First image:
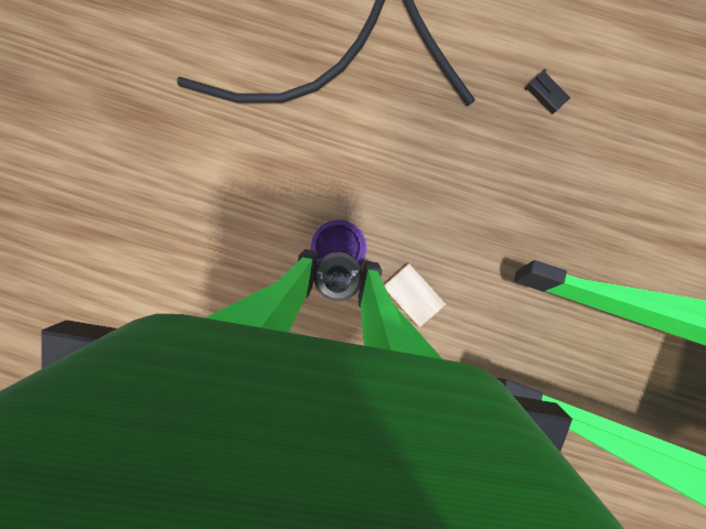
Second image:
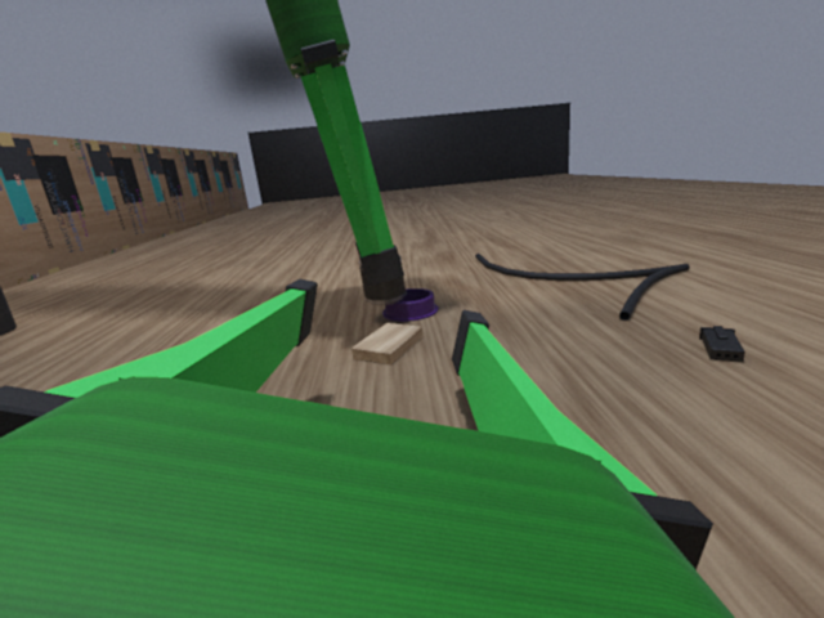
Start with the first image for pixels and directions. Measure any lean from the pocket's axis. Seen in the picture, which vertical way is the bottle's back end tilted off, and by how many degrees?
Down, 3°
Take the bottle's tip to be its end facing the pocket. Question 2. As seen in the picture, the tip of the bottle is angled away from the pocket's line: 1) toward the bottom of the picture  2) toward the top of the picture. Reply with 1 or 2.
2
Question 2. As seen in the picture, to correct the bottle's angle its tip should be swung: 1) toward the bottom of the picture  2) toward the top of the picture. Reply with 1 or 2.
1
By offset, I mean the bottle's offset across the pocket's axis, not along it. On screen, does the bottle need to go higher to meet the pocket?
Yes
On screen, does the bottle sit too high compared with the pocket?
No
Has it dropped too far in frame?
Yes
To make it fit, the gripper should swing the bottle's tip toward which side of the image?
Right
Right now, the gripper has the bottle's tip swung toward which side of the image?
Left
